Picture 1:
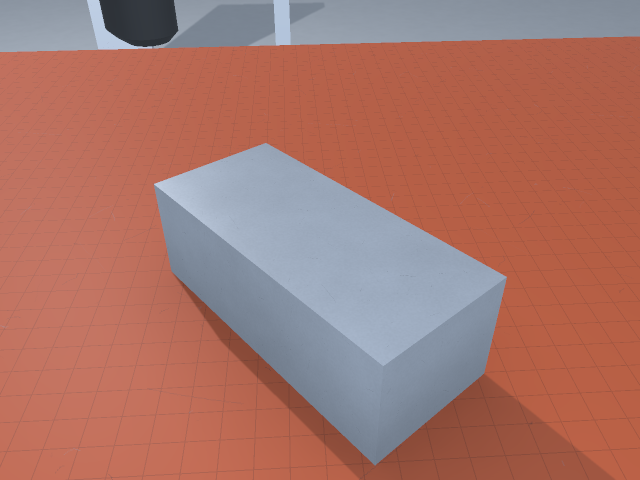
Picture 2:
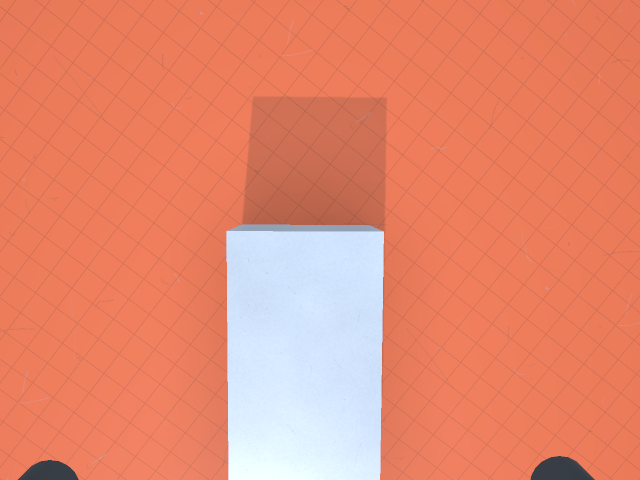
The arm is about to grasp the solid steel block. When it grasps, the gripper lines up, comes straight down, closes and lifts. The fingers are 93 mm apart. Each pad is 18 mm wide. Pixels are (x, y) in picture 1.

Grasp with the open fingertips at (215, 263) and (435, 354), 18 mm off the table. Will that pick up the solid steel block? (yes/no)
no
